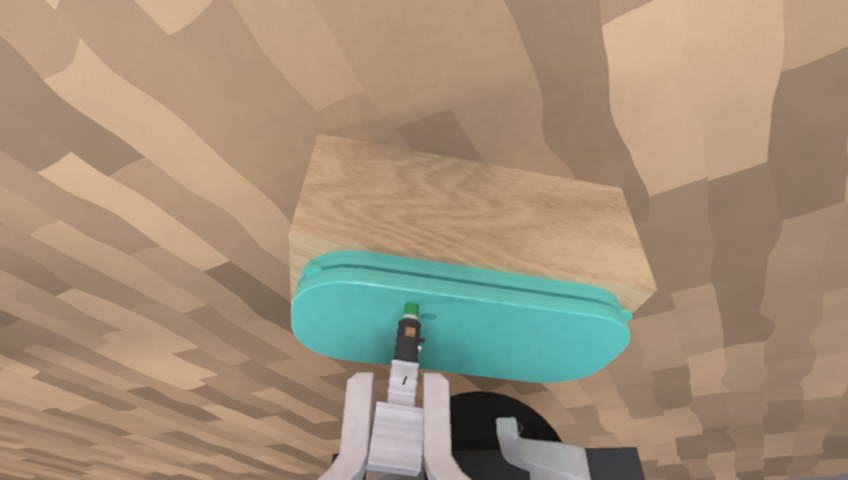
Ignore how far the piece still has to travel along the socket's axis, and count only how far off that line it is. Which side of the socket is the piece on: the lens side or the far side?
the lens side
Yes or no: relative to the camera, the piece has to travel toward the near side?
No
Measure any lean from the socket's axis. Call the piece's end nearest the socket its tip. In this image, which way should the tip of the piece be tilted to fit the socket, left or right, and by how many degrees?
Left, 3 degrees
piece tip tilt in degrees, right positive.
3
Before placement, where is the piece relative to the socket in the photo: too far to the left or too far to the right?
It's too far to the left.
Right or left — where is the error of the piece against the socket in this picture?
Left
